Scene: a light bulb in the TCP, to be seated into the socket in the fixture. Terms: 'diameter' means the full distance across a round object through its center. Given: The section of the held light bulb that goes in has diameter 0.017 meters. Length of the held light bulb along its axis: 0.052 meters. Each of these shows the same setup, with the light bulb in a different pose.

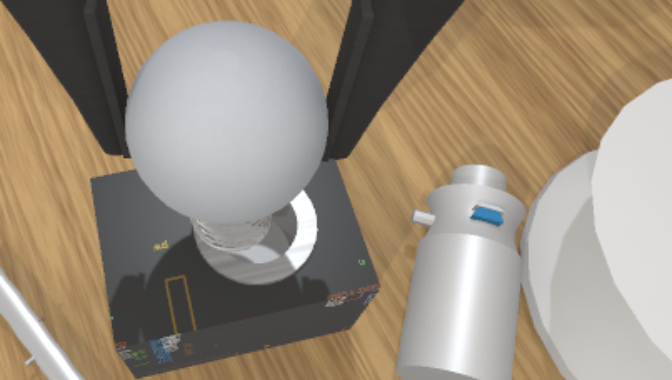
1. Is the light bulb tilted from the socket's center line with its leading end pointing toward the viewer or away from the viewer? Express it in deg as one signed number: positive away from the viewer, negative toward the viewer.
0
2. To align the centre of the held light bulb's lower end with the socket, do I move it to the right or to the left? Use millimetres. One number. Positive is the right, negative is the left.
+5.1
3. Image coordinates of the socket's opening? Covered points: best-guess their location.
(255, 222)
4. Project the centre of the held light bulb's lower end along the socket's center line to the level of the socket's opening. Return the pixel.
(231, 221)

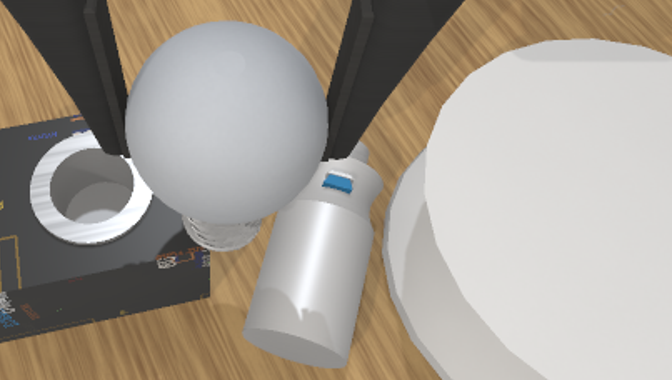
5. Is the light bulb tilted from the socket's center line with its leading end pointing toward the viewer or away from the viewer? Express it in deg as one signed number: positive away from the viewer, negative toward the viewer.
0
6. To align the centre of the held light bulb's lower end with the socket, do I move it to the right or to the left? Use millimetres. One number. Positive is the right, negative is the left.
-25.4
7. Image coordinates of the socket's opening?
(92, 184)
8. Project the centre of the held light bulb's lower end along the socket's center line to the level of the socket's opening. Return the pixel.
(222, 215)

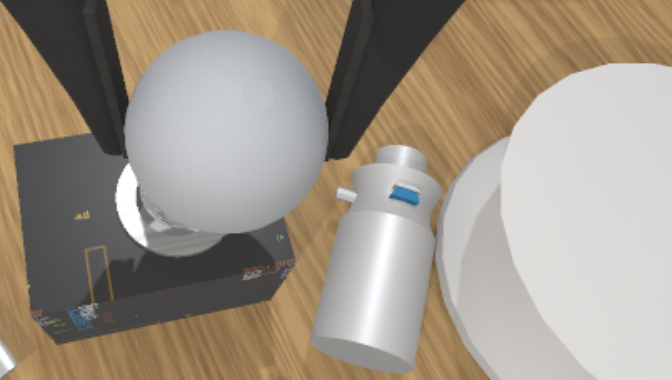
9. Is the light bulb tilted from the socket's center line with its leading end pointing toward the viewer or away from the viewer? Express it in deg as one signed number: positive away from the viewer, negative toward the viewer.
+7
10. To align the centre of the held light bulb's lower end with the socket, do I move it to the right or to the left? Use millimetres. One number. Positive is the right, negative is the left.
0.0
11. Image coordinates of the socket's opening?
(177, 195)
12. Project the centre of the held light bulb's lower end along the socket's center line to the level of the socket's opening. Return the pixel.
(177, 195)

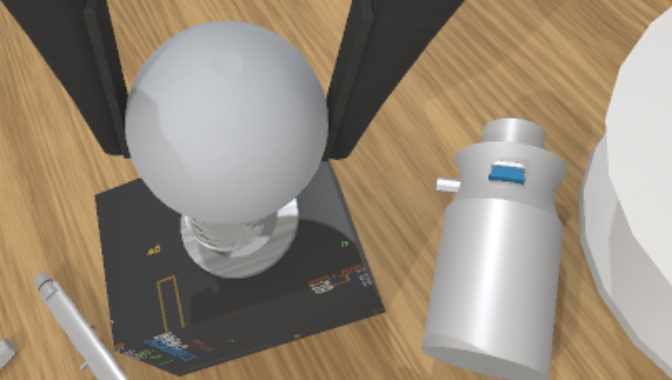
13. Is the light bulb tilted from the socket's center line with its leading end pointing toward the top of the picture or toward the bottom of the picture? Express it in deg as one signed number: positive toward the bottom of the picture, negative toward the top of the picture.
0
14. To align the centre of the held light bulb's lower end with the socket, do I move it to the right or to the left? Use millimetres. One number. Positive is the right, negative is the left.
+1.2
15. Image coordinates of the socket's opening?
(237, 216)
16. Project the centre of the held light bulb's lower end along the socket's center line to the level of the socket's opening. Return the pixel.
(232, 222)

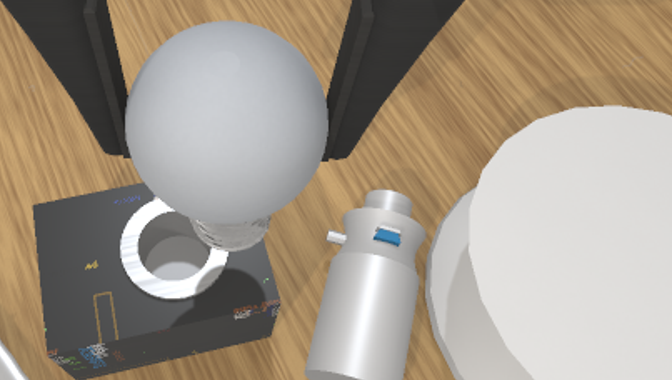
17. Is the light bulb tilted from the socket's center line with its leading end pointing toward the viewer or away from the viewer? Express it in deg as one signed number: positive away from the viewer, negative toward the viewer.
0
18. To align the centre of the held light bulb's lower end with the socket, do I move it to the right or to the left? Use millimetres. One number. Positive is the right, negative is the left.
-12.8
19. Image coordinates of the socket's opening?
(174, 245)
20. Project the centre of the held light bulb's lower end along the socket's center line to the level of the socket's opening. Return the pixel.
(229, 253)
